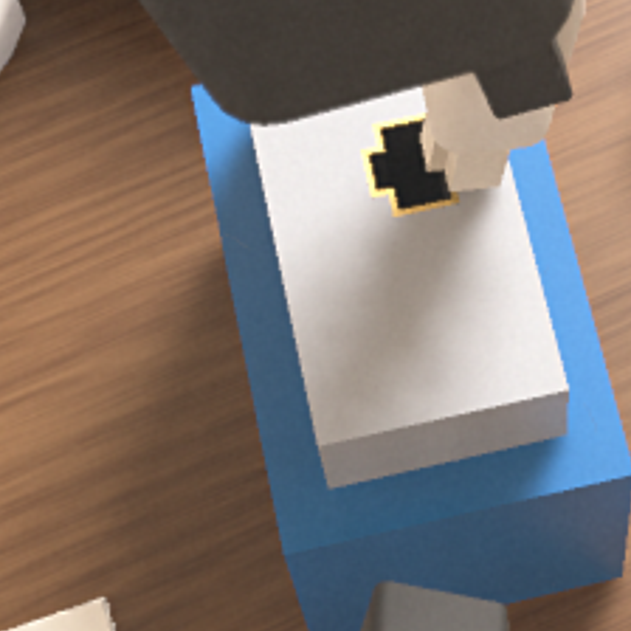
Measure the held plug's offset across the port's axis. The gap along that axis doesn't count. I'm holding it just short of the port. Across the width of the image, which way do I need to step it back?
To the left.
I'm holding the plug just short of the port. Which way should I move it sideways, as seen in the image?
Left.
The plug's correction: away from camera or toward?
Toward the camera.
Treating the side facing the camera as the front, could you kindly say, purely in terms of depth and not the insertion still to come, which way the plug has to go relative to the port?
Toward the front
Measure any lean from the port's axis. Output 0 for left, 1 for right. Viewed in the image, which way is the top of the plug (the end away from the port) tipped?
1
